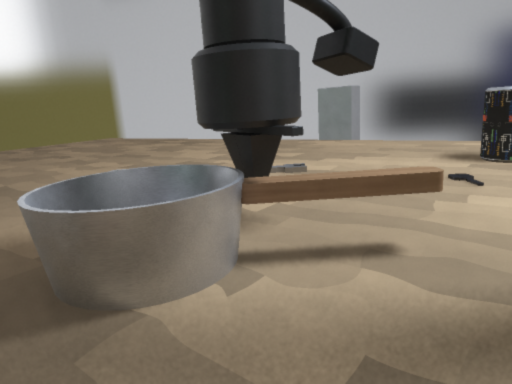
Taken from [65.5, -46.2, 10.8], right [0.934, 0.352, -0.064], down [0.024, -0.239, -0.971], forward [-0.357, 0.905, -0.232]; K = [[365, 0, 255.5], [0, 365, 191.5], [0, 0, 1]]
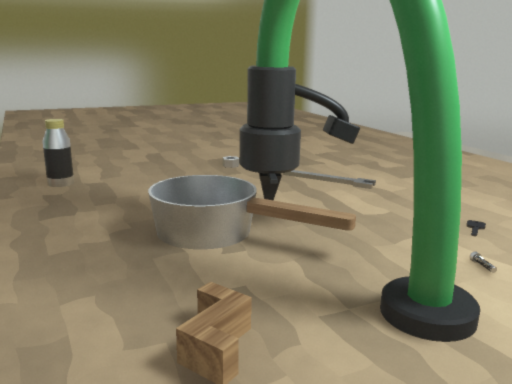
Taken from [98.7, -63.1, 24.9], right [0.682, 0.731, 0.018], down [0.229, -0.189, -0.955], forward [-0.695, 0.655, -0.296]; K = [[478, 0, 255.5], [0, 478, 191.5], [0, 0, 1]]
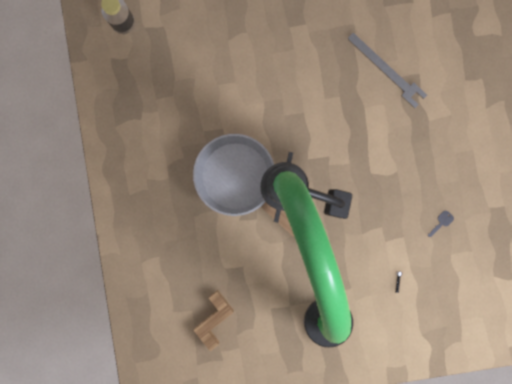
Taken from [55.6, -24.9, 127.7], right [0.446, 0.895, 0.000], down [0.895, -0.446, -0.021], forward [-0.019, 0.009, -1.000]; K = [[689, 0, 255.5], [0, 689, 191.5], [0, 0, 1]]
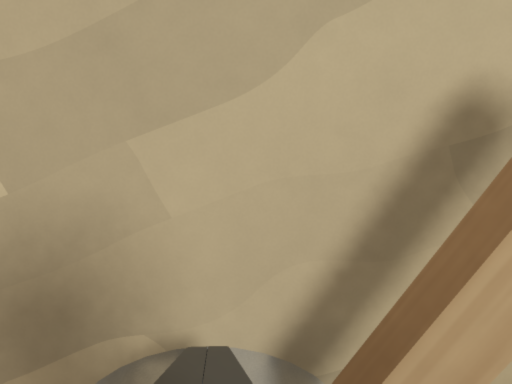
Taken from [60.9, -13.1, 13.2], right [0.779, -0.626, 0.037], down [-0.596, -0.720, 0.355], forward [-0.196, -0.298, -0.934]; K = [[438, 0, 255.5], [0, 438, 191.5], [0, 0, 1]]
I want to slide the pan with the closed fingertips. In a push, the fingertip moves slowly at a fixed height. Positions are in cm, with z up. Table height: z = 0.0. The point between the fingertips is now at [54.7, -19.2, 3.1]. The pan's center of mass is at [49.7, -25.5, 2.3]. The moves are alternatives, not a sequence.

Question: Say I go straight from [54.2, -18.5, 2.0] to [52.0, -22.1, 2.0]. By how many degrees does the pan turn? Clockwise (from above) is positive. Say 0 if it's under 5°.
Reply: 0

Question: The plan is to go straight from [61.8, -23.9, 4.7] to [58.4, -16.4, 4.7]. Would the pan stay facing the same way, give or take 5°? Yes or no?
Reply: No

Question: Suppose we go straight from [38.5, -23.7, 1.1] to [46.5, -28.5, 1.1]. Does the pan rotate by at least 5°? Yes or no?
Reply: Yes
